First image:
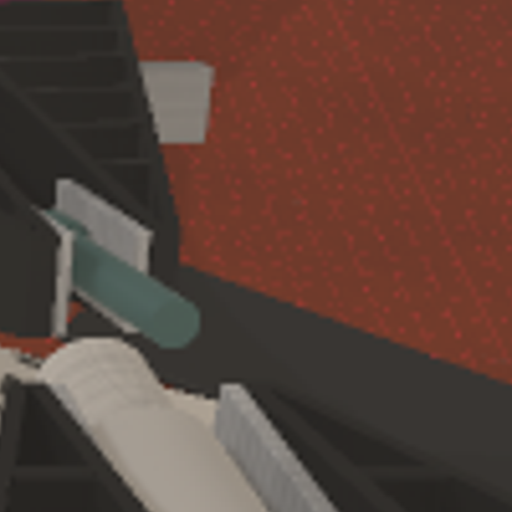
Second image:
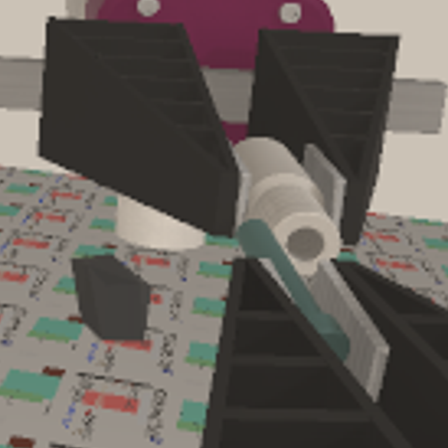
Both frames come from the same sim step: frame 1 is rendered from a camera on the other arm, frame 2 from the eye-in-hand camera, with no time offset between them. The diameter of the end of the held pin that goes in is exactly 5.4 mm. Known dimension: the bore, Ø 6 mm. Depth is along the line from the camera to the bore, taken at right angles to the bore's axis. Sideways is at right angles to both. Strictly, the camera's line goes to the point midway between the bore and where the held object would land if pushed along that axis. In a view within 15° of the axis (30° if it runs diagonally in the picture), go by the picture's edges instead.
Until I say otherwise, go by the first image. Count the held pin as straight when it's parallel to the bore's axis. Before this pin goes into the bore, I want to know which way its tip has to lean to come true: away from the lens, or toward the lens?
Away from the lens
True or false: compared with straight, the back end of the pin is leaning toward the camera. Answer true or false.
false
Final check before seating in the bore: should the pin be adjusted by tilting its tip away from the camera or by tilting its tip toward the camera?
It should be adjusted by tilting its tip 3° away from the camera.
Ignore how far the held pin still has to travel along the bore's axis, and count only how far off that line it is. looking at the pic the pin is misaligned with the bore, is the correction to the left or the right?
to the left
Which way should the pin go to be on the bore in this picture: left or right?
left
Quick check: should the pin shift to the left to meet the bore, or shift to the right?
It should shift to the left.
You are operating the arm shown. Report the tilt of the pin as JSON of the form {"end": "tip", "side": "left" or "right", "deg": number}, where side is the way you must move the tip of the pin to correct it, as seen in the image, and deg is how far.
{"end": "tip", "side": "left", "deg": 11}
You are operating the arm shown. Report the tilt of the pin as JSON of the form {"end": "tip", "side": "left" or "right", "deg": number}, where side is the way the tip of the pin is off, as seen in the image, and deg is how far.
{"end": "tip", "side": "right", "deg": 11}
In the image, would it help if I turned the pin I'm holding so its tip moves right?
No
